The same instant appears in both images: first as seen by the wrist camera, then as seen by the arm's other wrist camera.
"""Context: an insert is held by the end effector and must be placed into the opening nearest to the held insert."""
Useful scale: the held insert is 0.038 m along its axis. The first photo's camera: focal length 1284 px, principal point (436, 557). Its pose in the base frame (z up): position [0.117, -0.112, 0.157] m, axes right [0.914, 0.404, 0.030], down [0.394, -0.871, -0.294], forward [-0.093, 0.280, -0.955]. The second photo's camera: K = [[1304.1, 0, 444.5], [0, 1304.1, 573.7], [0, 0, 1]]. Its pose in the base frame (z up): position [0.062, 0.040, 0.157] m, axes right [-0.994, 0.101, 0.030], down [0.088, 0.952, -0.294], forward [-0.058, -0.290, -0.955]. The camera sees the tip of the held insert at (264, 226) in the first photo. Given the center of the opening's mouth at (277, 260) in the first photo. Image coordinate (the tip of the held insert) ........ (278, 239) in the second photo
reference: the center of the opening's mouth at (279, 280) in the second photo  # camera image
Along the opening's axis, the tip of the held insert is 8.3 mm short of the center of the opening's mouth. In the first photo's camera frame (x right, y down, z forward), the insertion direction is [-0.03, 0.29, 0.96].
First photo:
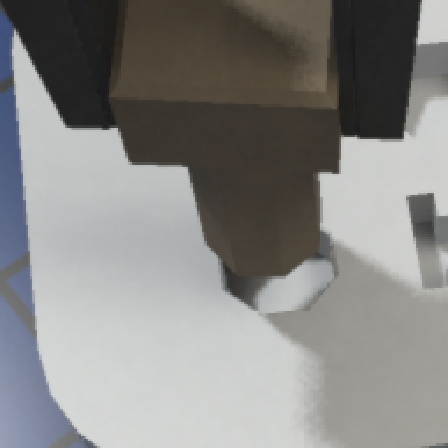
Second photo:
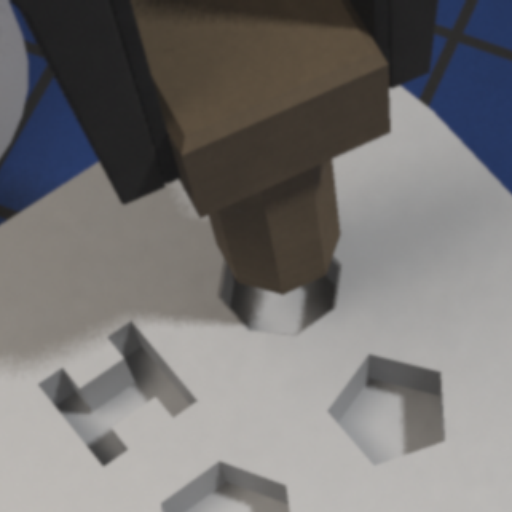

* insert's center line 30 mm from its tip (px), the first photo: (238, 57)
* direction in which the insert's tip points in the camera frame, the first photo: [-0.05, 0.30, 0.95]
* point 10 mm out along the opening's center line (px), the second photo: (271, 236)
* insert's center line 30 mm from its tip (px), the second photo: (245, 71)
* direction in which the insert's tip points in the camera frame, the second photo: [-0.02, 0.28, 0.96]
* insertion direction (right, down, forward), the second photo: [-0.03, 0.29, 0.96]
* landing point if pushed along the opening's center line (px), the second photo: (285, 275)
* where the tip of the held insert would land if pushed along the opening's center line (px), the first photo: (270, 262)

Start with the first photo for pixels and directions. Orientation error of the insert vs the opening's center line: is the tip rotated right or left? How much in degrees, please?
left, 1 deg

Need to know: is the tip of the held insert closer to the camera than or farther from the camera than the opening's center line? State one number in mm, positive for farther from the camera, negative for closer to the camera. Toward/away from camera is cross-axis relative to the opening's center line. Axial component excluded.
-0.1
